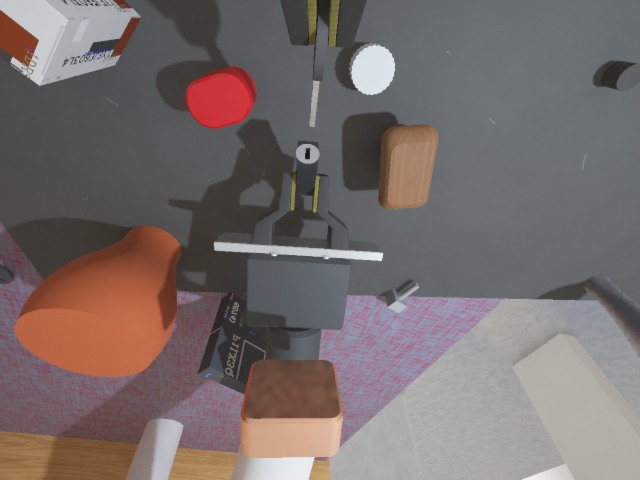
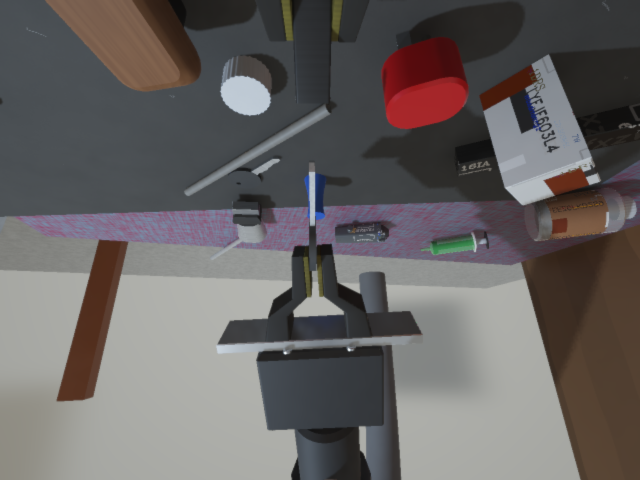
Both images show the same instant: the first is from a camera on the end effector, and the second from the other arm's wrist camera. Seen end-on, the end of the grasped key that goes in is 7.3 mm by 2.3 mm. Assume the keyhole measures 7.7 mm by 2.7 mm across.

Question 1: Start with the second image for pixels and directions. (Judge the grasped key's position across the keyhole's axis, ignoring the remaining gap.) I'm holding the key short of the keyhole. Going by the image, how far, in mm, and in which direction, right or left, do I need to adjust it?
0.8 mm, right

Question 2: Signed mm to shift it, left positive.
-0.8 mm

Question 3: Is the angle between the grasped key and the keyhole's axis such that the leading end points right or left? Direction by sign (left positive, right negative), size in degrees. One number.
0

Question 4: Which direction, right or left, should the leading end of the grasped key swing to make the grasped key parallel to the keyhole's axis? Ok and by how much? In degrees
0 degrees

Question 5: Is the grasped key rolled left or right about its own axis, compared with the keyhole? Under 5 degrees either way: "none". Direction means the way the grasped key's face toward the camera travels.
none

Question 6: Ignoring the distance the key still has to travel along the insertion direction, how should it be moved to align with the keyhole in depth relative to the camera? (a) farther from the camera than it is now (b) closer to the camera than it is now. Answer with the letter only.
a

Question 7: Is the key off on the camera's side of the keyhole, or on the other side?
the camera's side
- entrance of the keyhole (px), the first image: (307, 153)
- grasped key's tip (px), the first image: (311, 124)
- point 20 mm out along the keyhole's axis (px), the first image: (309, 128)
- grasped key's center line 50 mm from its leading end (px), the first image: (322, 14)
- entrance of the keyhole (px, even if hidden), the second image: (313, 98)
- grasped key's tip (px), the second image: (311, 161)
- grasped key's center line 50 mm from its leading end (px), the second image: (313, 253)
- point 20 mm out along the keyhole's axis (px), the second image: (313, 150)
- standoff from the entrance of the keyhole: 24.1 mm
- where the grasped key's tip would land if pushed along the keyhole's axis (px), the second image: (311, 98)
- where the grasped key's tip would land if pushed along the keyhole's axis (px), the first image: (308, 155)
